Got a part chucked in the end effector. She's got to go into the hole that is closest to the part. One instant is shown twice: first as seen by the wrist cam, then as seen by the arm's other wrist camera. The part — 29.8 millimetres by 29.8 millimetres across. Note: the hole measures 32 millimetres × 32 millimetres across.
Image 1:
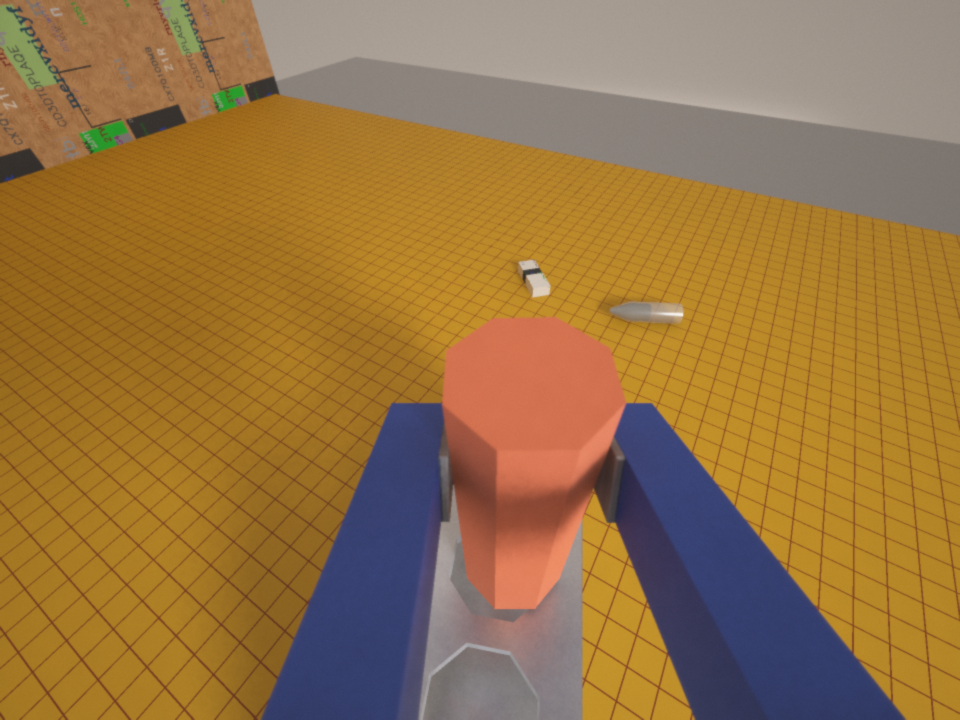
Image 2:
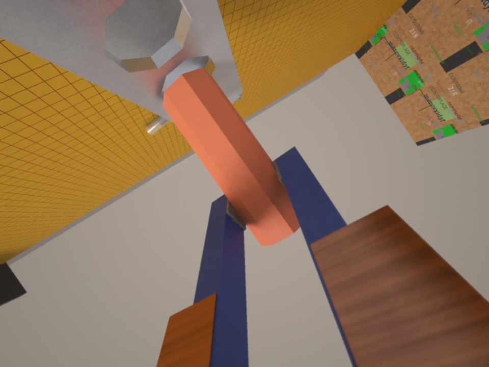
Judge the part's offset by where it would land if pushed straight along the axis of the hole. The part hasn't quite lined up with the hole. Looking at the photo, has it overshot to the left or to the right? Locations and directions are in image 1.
It has overshot to the right.

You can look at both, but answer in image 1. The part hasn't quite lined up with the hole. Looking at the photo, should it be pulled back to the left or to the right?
It should be pulled back to the left.

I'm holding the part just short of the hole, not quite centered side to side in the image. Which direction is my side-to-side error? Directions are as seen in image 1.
Rightward.

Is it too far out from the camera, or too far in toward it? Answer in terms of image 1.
Too far out from the camera, 2 mm.

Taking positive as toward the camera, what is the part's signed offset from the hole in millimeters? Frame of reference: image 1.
-2 mm
